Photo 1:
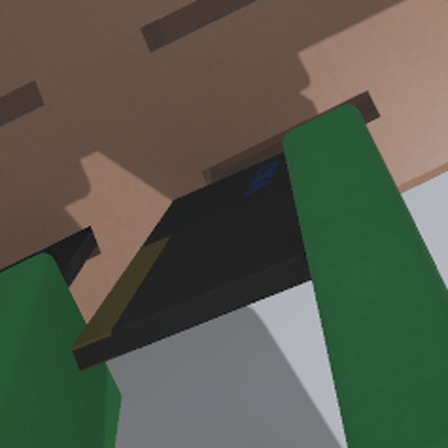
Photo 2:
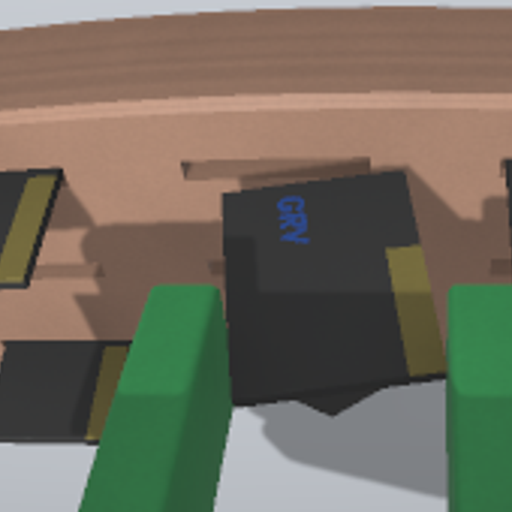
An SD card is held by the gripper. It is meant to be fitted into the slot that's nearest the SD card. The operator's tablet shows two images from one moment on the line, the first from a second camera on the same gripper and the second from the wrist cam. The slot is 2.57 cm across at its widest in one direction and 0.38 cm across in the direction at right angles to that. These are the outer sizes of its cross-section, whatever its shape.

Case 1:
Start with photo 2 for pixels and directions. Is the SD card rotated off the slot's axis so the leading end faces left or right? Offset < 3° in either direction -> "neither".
Left
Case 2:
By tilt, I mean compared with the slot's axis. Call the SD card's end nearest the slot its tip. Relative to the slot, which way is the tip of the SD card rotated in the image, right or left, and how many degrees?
Left, 9 degrees
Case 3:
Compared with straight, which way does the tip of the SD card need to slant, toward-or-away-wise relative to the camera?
Toward the camera
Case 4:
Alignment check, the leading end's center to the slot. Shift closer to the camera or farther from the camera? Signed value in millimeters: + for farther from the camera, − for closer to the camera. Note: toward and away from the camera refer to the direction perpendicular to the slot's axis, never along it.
1.5
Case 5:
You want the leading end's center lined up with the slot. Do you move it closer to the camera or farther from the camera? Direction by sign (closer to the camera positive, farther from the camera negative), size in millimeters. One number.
-1.5
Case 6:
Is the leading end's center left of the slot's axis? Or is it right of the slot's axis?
Right
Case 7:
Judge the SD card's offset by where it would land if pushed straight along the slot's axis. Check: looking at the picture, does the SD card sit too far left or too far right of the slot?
Too far right
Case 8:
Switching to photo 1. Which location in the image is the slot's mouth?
[290, 144]
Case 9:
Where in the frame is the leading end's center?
[255, 173]
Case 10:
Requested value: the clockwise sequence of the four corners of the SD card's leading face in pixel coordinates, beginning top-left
[174, 199], [332, 130], [340, 146], [180, 215]
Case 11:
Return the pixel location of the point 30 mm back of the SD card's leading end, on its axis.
[193, 302]
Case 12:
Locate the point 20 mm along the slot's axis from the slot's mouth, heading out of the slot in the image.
[291, 193]
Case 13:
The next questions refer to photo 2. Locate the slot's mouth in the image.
[275, 168]
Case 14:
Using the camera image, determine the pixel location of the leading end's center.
[313, 185]
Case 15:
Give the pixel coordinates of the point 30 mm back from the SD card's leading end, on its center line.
[338, 375]
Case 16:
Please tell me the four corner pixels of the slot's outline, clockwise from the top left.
[179, 161], [370, 157], [371, 177], [184, 180]
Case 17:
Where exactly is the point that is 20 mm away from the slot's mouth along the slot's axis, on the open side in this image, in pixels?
[258, 285]
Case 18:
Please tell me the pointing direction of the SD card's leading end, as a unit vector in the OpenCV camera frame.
[-0.16, -0.83, 0.53]
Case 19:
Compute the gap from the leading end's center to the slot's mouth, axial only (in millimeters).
3.7 mm
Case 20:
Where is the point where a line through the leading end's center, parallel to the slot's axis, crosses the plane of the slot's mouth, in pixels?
[315, 165]
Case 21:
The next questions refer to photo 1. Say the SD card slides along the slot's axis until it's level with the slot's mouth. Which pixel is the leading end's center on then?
[256, 165]
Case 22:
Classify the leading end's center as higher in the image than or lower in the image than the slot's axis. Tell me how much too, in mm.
Lower, 2.8 mm
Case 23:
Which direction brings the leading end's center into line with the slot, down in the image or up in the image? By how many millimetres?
Up, 2.8 mm
